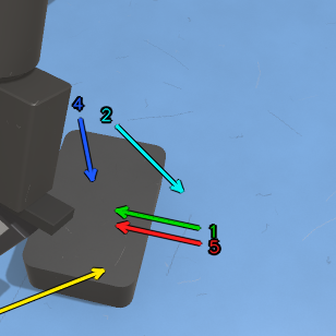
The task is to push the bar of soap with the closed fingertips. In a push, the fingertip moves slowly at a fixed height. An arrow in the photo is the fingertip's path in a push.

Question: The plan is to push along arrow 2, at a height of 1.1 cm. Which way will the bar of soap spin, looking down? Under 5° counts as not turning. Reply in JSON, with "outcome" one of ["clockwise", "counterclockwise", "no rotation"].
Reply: {"outcome": "clockwise"}
